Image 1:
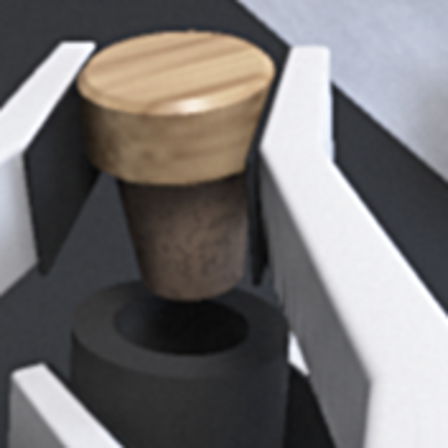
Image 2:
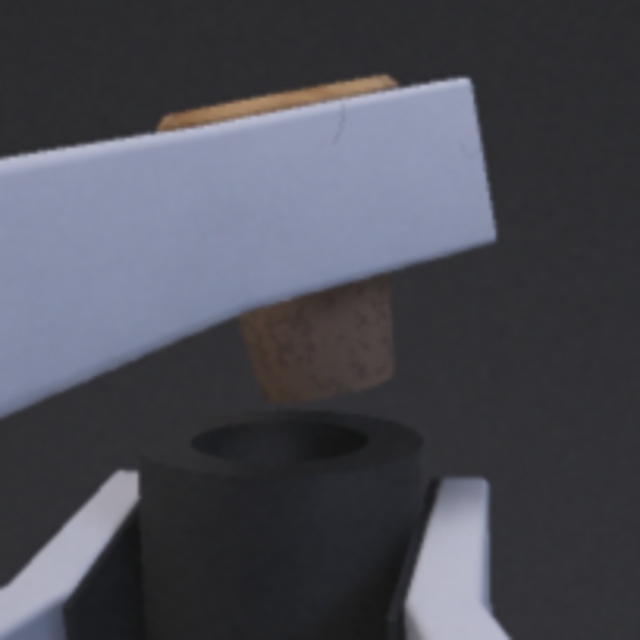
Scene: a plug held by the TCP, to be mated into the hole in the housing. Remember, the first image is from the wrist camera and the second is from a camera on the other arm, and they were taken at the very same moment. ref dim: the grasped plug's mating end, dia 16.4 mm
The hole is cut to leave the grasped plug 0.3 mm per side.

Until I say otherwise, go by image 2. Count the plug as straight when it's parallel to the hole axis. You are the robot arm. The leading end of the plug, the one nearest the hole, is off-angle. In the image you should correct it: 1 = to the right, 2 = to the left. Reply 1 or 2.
2

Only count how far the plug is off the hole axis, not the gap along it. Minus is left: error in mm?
4.7 mm

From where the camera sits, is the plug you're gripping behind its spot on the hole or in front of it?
Behind

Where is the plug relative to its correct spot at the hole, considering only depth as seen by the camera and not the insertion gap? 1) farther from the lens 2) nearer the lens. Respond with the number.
1
